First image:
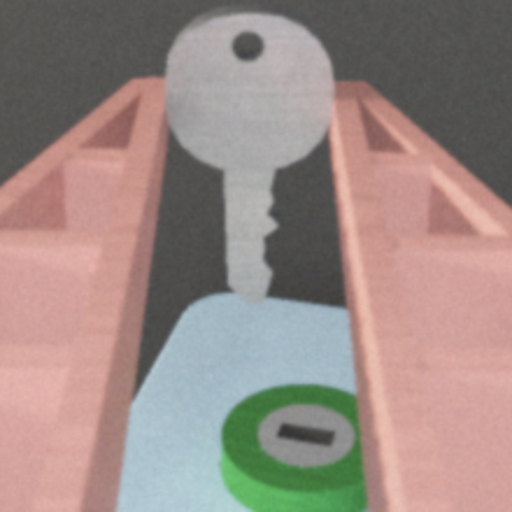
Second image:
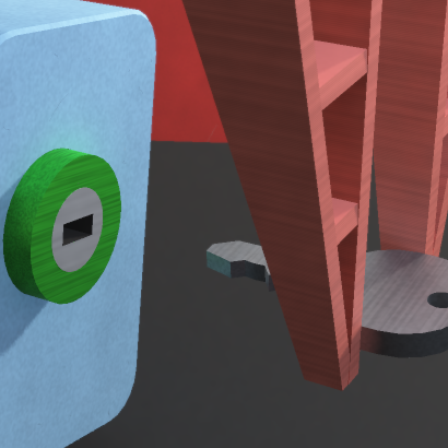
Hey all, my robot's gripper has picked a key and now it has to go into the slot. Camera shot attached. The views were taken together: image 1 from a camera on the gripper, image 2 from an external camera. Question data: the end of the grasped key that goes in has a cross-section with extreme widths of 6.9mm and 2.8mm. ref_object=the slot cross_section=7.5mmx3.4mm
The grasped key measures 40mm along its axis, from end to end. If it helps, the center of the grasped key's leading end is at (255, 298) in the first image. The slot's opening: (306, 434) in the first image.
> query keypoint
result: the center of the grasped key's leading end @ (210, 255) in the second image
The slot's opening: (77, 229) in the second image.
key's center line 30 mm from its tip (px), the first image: (249, 85)
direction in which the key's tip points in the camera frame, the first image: [0.02, 0.95, 0.32]
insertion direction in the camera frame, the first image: [-0.02, 0.95, 0.32]
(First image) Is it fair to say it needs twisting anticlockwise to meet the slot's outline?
No
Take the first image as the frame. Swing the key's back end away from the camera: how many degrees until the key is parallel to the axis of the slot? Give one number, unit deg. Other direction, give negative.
0
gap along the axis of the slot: 19 mm
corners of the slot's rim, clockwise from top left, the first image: (281, 422), (336, 431), (331, 447), (275, 437)
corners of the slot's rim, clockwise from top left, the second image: (63, 224), (92, 213), (91, 234), (62, 246)
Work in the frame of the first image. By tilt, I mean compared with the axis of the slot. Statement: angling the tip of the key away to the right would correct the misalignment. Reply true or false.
false
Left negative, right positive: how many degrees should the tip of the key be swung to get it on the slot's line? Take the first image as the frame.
-2°
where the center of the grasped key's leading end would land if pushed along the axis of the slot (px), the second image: (106, 228)
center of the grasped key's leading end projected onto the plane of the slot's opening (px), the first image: (253, 418)
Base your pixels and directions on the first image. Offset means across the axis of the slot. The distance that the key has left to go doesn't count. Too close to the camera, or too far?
Too far.
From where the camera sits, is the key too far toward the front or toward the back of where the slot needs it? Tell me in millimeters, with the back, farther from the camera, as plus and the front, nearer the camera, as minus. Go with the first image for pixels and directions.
+3 mm
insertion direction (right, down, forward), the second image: [-0.84, -0.19, 0.51]
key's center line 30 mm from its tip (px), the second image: (401, 302)
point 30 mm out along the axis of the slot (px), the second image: (253, 276)
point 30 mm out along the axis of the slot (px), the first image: (313, 234)
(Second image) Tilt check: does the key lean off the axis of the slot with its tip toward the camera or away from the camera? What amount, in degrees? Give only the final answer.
toward, 2°
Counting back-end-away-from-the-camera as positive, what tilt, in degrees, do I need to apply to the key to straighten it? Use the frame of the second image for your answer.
-2 degrees
